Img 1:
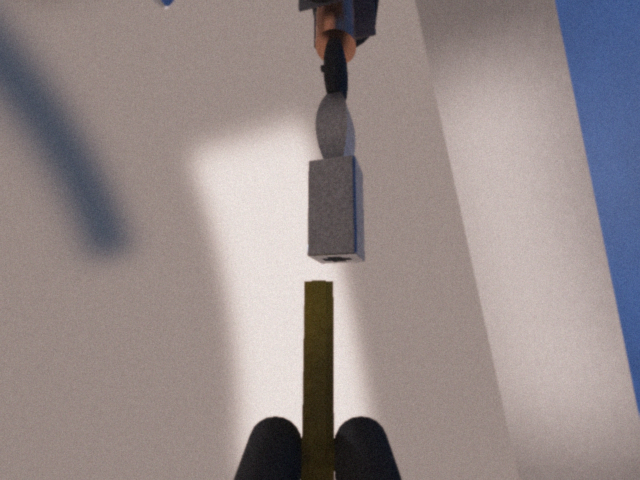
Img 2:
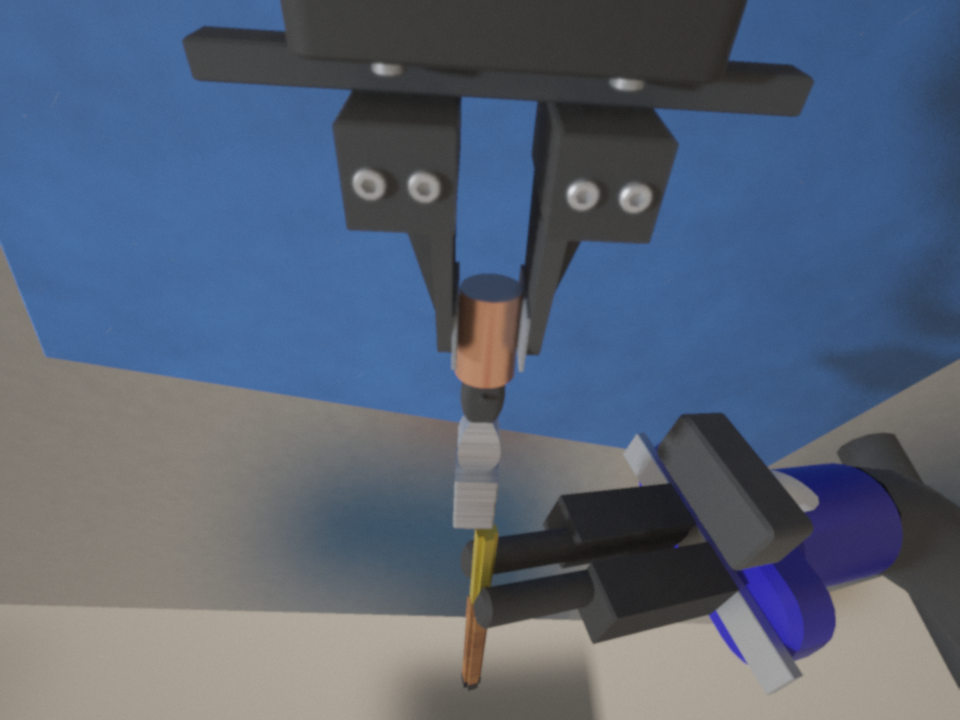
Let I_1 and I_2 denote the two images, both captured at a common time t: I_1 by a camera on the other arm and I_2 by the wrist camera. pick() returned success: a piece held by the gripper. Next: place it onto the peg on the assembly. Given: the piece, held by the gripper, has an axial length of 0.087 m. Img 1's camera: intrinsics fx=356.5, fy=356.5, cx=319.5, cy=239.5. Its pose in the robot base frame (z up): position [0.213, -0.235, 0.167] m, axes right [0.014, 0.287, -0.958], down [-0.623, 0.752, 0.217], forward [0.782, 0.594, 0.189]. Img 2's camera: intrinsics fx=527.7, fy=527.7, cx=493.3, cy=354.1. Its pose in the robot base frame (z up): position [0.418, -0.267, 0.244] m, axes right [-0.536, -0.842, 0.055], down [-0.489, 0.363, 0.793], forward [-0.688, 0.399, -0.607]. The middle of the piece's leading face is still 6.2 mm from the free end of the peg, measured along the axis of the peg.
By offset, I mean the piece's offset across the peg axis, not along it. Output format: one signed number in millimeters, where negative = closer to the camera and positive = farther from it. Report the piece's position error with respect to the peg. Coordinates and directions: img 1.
4

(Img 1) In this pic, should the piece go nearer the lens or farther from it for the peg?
Nearer

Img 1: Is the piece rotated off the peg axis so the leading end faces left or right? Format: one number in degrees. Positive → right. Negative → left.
0

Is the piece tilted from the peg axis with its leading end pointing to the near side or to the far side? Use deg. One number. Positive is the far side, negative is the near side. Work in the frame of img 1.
0

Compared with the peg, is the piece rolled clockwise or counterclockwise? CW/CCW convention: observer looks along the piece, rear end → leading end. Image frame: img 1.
clockwise
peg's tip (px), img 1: (319, 281)
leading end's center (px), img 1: (337, 259)
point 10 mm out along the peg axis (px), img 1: (319, 241)
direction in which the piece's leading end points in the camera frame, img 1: [-0.01, 0.97, -0.23]
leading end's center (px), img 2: (473, 511)
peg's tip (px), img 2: (486, 530)
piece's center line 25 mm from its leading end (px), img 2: (477, 464)
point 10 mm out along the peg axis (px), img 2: (488, 514)
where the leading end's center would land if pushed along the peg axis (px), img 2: (472, 521)
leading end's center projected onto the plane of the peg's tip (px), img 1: (337, 283)

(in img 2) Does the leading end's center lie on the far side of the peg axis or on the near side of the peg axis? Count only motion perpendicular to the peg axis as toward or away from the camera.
far side
